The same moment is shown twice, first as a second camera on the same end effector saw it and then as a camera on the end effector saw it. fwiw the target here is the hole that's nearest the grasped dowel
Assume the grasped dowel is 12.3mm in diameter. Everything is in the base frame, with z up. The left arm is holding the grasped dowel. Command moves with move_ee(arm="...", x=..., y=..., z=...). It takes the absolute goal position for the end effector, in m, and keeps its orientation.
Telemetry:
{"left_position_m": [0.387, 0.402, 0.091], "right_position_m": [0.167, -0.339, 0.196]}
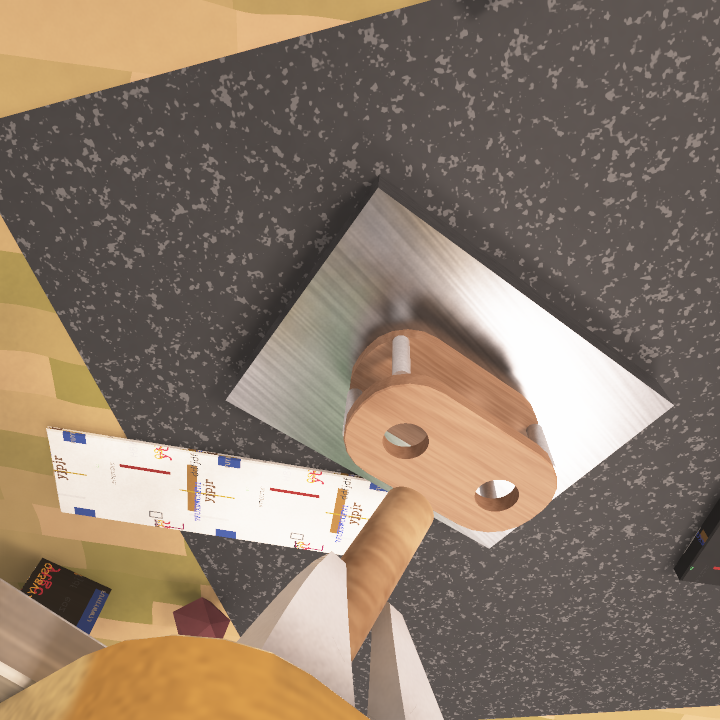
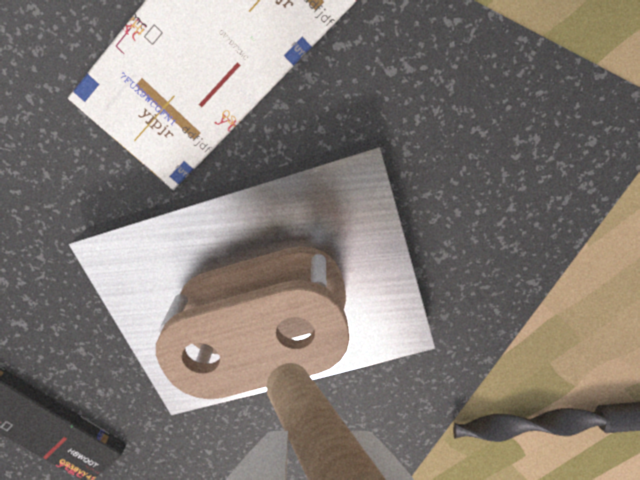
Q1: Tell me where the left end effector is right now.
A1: [0.387, 0.402, 0.091]
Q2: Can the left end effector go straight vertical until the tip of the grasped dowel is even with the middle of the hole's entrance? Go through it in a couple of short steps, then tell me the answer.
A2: Now at [0.387, 0.402, 0.091]
Move by [0.000, 0.000, -0.023]
x: 0.387 + 0.000 = 0.387
y: 0.402 + 0.000 = 0.402
z: 0.091 - 0.023 = 0.068
Final answer: move_ee(arm="left", x=0.387, y=0.402, z=0.068)
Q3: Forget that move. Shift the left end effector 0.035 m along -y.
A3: move_ee(arm="left", x=0.387, y=0.367, z=0.091)
